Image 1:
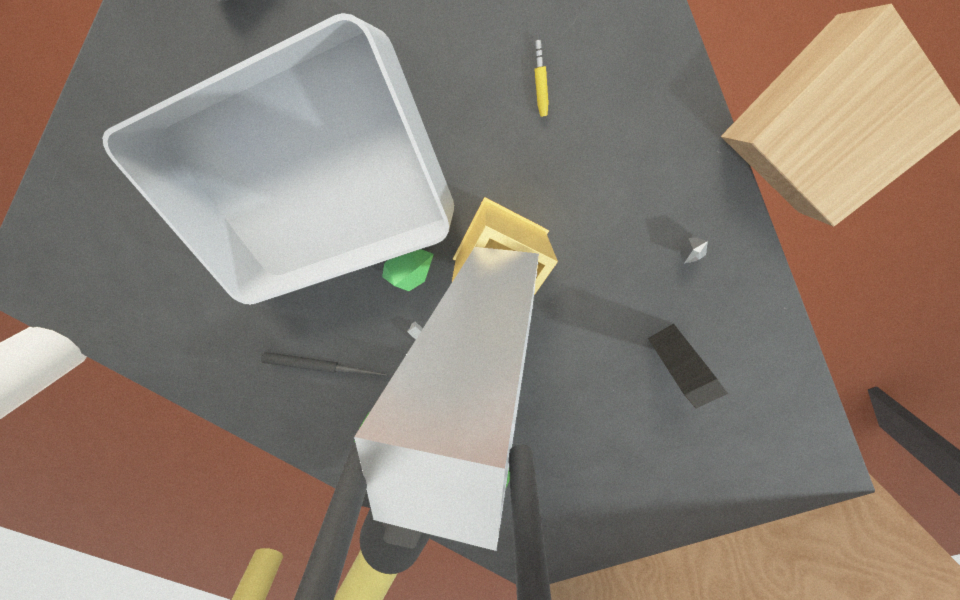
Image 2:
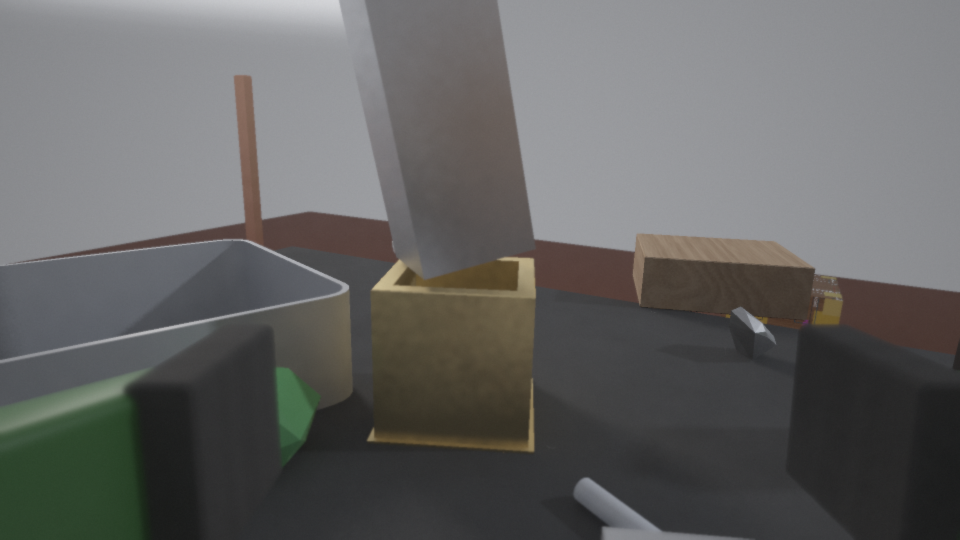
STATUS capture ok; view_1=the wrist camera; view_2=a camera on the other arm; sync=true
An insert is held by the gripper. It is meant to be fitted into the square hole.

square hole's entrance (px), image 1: [502, 277]
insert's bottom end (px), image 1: [504, 279]
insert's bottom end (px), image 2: [462, 253]
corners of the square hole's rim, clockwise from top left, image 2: [415, 256], [519, 261], [517, 291], [392, 285]
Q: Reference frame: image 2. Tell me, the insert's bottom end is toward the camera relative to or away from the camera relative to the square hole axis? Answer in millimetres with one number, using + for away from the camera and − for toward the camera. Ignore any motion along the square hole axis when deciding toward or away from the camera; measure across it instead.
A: +2.2
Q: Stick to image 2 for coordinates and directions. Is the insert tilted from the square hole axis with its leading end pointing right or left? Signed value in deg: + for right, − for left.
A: +11
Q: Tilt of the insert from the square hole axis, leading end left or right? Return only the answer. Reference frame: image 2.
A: right
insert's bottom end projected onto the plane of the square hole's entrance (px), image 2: [461, 270]
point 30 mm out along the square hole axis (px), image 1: [504, 300]
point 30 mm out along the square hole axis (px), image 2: [462, 192]
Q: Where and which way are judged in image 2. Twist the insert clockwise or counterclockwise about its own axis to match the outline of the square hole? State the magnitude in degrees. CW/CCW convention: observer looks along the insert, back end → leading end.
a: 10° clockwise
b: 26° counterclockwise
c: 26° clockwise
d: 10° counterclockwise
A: c
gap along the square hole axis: 6.8 mm
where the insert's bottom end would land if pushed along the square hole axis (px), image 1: [503, 274]
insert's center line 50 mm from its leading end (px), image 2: [436, 118]
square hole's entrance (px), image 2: [461, 272]
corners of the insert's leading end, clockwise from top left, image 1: [474, 246], [539, 253], [532, 309], [473, 302]
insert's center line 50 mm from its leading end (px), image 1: [491, 318]
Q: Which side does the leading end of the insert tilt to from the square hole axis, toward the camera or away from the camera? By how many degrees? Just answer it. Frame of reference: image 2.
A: away, 1°
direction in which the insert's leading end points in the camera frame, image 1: [0.21, -0.48, 0.85]
